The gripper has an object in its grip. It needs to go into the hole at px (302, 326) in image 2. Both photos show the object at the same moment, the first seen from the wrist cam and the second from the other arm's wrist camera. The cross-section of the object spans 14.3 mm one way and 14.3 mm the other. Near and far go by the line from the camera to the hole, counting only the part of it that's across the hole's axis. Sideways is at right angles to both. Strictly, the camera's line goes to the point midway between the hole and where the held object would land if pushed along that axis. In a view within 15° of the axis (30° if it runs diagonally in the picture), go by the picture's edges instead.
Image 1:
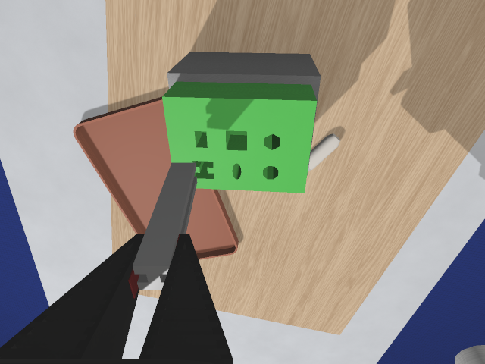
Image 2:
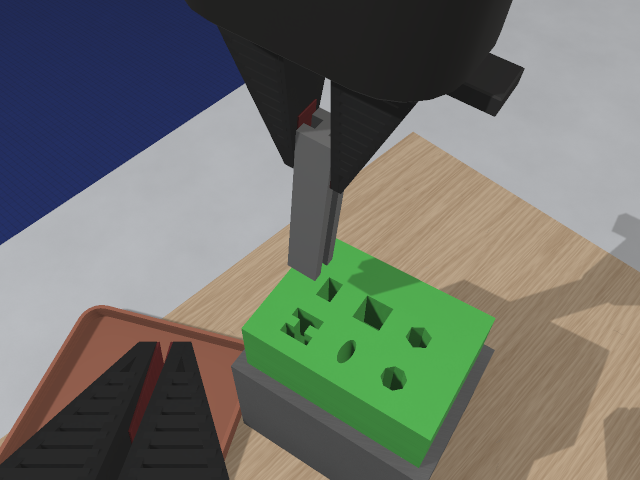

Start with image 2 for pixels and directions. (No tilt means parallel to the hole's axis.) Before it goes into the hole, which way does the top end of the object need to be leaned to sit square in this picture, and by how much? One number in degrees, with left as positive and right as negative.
4°
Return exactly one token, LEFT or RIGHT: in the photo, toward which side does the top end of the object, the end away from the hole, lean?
RIGHT
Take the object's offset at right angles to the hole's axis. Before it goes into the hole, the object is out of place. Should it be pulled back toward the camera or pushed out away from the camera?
Pulled back
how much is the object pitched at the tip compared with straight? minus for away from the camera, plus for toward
-3°
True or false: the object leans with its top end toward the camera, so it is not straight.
True
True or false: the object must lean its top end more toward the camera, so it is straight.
False
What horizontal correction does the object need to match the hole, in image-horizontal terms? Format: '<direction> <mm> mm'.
left 4 mm
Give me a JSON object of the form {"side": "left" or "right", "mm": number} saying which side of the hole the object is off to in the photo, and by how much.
{"side": "right", "mm": 4}
